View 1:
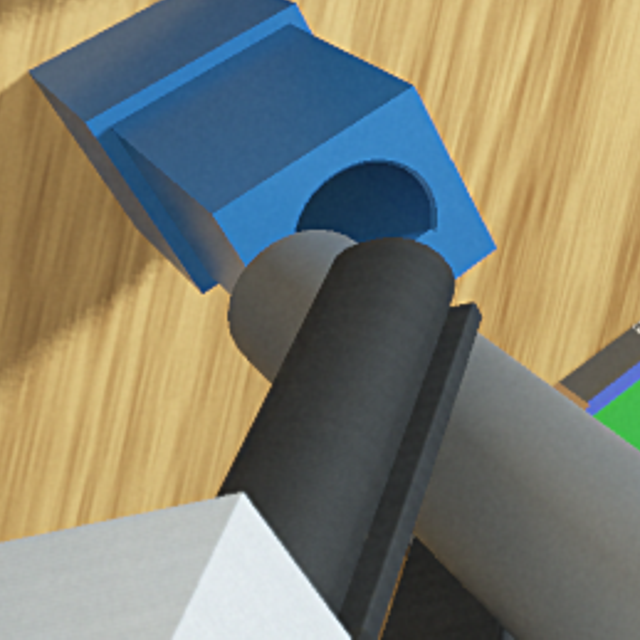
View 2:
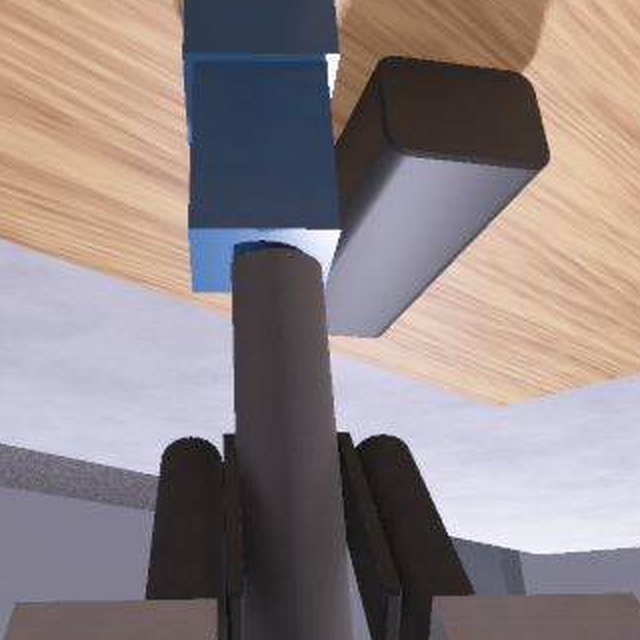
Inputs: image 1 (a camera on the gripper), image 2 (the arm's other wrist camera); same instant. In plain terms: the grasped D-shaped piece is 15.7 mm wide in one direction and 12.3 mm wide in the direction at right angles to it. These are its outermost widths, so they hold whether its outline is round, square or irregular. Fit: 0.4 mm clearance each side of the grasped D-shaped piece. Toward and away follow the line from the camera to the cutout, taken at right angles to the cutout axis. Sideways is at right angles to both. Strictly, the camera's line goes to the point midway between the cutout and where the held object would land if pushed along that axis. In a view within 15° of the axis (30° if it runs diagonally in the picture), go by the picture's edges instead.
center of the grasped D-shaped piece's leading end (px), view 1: (303, 299)
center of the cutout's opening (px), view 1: (367, 232)
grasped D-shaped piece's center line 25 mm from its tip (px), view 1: (407, 390)
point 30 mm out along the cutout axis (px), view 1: (500, 328)
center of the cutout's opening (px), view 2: (260, 263)
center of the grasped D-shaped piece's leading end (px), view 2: (273, 269)
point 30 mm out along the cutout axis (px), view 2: (263, 430)
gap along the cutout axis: 6.4 mm
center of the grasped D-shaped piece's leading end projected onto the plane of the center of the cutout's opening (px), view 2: (272, 235)
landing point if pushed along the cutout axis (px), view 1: (279, 279)

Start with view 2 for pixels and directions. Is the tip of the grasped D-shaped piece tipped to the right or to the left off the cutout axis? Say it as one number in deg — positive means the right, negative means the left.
-1

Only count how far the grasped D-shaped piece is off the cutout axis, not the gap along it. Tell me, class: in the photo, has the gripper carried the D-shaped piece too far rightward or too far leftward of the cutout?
It has carried it too far rightward.

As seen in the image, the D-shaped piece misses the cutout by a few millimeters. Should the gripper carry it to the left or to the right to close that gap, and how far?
To the left, 2.2 mm

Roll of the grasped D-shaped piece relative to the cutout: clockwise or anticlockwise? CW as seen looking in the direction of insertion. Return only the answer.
anticlockwise

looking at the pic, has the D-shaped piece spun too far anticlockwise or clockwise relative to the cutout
anticlockwise

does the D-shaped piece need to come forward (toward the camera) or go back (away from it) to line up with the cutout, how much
back, 10.3 mm
